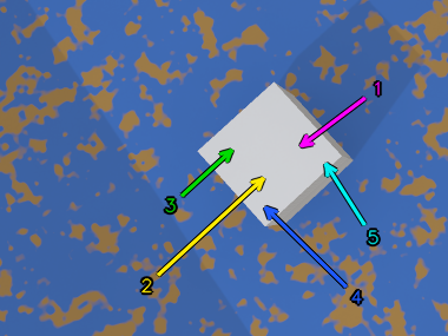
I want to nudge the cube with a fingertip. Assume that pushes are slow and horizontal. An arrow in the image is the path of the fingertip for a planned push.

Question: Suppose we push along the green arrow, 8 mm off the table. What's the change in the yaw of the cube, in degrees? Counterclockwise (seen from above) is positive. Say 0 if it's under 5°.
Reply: -30
